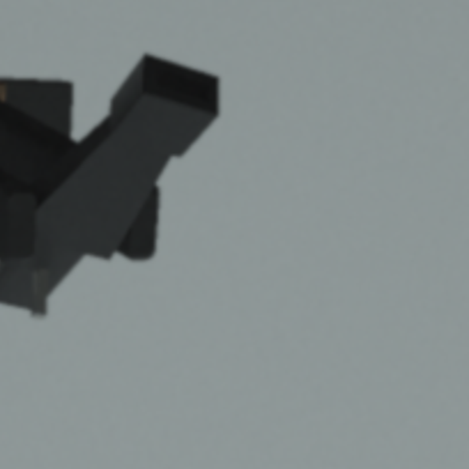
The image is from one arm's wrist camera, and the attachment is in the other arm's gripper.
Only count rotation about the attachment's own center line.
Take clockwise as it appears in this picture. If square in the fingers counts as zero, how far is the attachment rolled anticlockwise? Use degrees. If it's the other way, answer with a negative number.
-15
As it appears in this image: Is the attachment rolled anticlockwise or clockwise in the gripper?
clockwise
